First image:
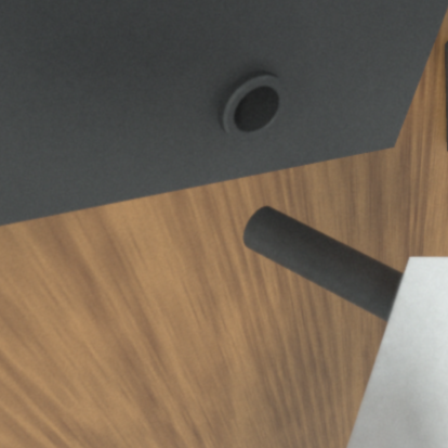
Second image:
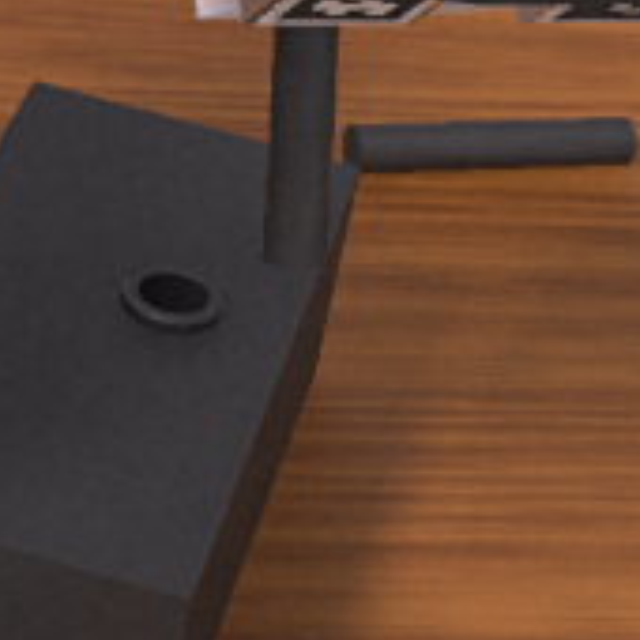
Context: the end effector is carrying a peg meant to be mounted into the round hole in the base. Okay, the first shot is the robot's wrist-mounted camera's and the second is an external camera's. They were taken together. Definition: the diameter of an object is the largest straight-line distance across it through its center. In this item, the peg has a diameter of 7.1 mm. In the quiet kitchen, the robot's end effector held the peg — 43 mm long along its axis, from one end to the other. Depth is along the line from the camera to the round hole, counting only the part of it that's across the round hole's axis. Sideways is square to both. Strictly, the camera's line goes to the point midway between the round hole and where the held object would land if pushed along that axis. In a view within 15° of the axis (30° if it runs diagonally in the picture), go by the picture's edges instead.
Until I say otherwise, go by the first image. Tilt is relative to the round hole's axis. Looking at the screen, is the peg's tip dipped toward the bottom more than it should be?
Yes
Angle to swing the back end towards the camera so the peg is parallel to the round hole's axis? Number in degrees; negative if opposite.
2
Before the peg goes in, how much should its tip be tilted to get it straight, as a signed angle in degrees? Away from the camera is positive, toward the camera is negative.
+2°
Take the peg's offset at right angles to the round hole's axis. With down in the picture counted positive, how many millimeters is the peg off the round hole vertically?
12.6 mm
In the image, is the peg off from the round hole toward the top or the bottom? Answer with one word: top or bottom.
bottom
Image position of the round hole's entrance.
[258, 110]
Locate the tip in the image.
[259, 227]
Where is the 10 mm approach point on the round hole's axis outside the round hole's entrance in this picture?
[297, 146]
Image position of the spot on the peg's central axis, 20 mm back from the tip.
[367, 283]
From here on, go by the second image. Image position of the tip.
[294, 258]
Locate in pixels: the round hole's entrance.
[174, 291]
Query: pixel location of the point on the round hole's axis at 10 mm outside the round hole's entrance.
[188, 218]
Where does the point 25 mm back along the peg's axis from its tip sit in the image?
[306, 41]
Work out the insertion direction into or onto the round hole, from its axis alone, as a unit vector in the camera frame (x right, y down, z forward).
[-0.17, 0.84, 0.51]
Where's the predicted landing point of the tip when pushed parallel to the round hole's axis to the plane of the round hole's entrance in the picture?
[276, 343]
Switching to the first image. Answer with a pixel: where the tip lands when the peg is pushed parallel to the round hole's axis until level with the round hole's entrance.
[216, 183]
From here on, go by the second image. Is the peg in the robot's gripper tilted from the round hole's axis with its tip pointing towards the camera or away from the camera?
towards
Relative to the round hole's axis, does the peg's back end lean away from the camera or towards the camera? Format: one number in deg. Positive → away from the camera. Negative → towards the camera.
13
